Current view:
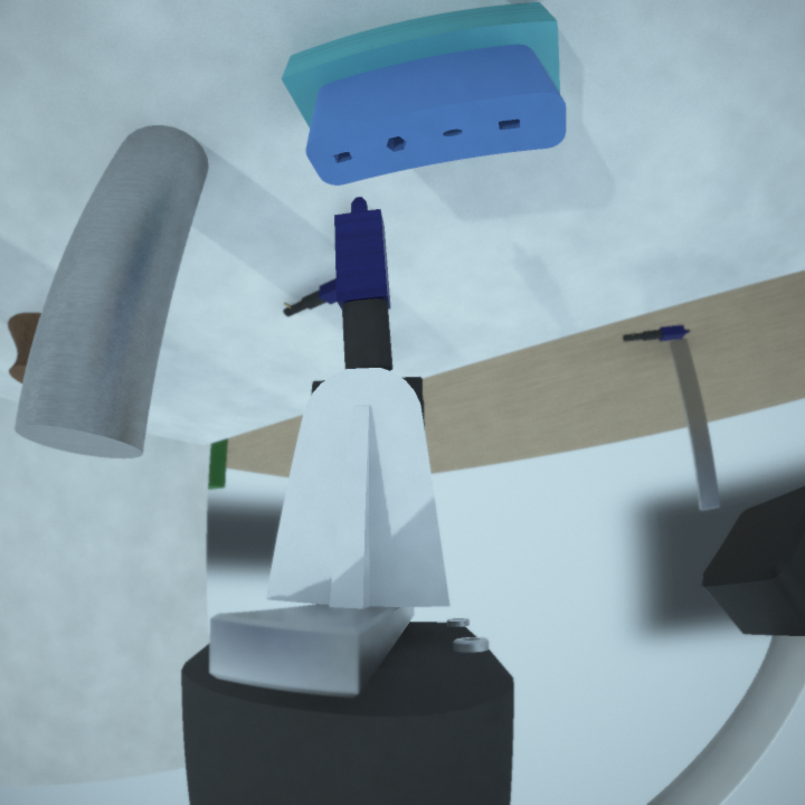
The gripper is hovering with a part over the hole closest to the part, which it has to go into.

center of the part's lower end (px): [359, 197]
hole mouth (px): [342, 157]
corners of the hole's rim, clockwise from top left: [333, 155], [348, 151], [352, 159], [337, 163]
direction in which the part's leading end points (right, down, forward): [-0.08, -0.99, 0.13]
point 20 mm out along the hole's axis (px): [338, 210]
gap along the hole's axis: 14 mm
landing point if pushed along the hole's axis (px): [360, 161]
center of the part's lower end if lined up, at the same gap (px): [339, 194]
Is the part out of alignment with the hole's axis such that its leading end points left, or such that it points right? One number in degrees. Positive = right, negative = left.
-4
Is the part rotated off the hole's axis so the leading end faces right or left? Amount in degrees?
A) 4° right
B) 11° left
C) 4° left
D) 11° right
C
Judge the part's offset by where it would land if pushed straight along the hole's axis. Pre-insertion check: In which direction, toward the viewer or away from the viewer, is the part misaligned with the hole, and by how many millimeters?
Away from the viewer, 1 mm
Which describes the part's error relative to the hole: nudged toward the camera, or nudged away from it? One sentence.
It's nudged away from the camera.
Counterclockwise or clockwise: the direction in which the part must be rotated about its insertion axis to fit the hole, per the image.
counterclockwise
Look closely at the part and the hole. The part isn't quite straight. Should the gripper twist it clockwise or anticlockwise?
anticlockwise
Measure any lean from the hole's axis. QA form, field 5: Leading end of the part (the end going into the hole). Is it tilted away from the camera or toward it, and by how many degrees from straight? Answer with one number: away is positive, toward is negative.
-10°
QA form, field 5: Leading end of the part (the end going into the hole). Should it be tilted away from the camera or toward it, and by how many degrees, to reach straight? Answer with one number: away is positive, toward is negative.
10°
